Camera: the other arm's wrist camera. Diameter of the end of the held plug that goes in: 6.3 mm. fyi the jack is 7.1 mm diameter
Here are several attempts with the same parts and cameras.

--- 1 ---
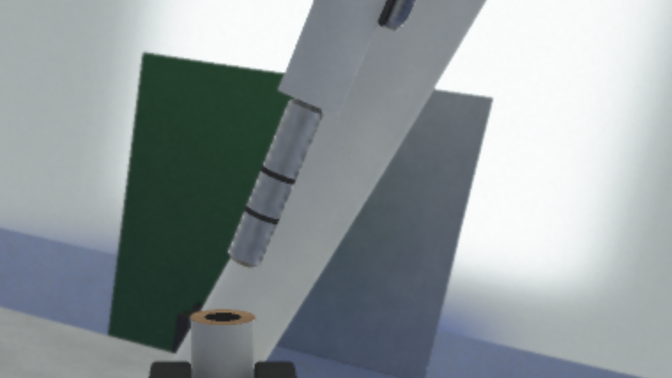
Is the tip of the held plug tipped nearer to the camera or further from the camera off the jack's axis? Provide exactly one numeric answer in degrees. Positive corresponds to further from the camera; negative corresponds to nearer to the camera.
5.3

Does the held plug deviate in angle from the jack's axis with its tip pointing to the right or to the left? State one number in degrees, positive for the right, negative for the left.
-21.4

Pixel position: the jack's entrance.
[222, 317]

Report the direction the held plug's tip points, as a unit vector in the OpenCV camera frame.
[-0.36, 0.87, 0.33]

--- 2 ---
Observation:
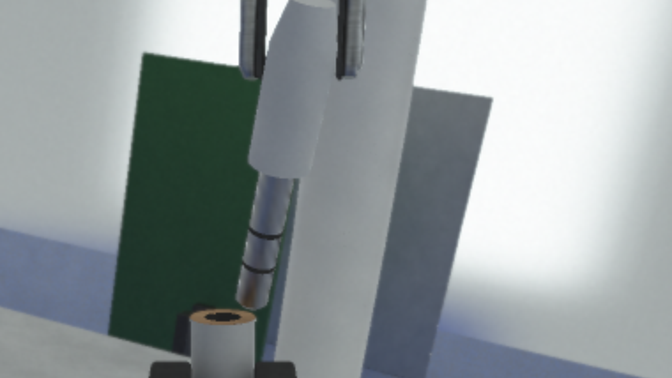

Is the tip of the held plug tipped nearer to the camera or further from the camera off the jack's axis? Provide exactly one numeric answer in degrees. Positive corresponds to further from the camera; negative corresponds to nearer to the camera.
21.3

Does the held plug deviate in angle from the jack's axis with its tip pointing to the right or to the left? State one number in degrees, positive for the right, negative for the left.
-8.8

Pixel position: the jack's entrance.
[222, 317]

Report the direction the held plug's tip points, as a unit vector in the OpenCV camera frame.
[-0.15, 0.79, 0.59]

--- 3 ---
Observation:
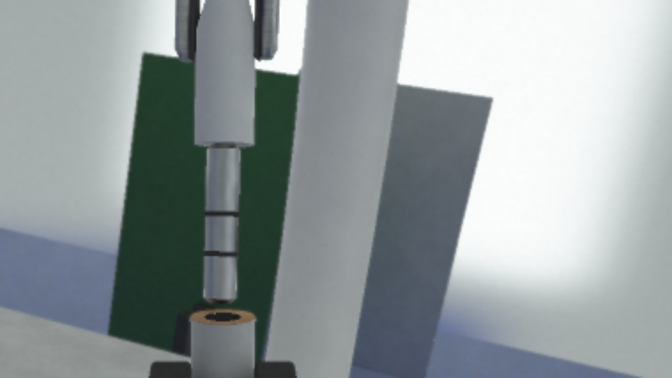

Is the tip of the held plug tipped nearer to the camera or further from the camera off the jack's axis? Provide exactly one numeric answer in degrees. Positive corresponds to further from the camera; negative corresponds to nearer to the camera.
-7.2

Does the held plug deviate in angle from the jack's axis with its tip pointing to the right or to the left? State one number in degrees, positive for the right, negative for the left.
-1.4

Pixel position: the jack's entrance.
[222, 317]

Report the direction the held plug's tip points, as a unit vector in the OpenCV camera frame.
[-0.02, 0.99, 0.14]

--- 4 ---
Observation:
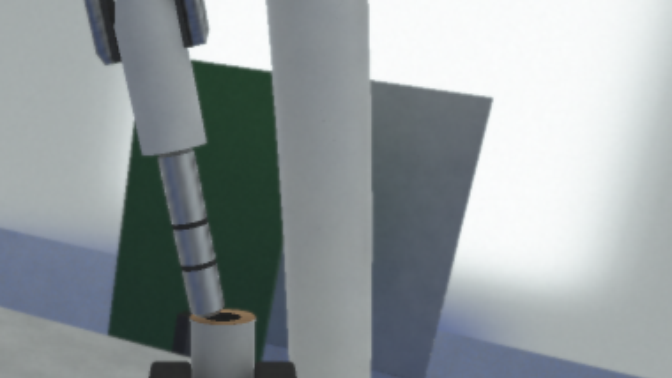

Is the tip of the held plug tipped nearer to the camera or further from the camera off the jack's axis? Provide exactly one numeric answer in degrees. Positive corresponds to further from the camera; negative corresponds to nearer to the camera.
3.3

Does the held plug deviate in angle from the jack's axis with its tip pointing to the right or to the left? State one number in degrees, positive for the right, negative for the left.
10.9

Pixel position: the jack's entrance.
[222, 317]

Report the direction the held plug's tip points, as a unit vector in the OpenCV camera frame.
[0.19, 0.93, 0.31]

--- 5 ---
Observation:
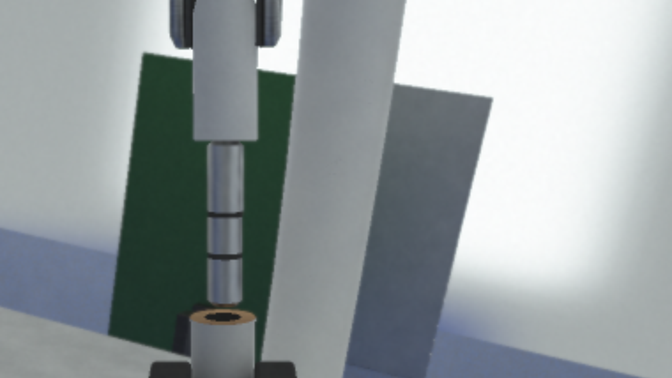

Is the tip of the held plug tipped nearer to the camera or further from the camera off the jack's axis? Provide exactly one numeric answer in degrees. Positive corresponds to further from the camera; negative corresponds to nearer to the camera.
0.0

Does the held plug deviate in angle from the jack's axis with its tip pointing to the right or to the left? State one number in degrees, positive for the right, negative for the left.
0.0

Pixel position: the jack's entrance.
[222, 317]

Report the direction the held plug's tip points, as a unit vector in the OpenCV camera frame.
[0.00, 0.96, 0.26]

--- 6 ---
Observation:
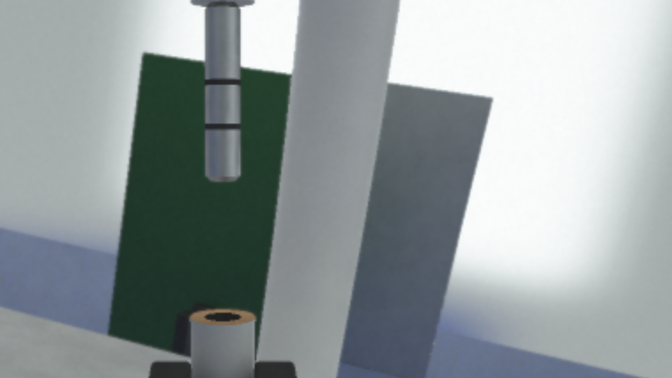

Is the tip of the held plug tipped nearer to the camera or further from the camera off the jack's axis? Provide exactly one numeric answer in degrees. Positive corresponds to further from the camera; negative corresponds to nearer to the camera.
0.0

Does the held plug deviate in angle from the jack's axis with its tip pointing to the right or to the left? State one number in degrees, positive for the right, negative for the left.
0.0

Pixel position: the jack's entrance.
[222, 317]

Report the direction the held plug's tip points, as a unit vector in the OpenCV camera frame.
[0.00, 0.96, 0.26]

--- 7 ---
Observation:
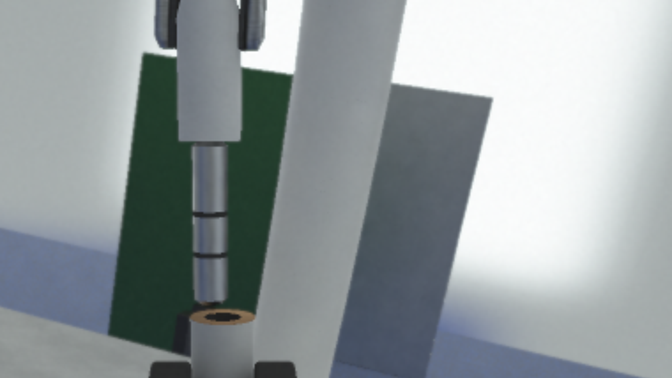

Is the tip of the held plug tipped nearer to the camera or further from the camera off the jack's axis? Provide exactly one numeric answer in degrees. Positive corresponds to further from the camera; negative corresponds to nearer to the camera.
0.9

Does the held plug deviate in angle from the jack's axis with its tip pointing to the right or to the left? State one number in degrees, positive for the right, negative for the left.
0.2

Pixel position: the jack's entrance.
[222, 317]

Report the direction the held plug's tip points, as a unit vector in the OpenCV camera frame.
[0.00, 0.96, 0.28]

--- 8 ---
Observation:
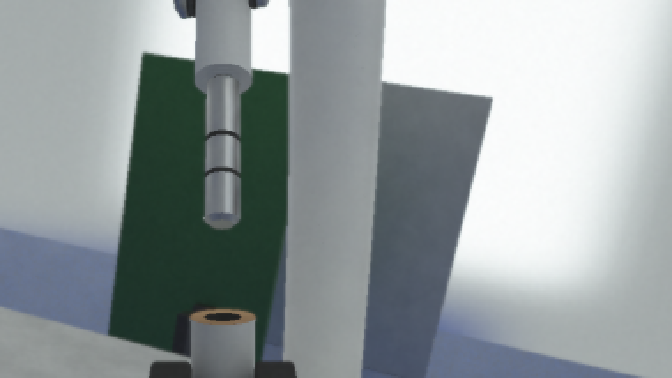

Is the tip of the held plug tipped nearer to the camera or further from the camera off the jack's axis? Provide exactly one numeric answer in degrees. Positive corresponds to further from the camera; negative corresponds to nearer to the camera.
-30.6

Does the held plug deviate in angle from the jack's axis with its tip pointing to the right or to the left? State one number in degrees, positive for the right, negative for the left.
-0.5

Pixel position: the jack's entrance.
[222, 317]

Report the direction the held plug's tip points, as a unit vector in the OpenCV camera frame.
[-0.01, 0.96, -0.26]
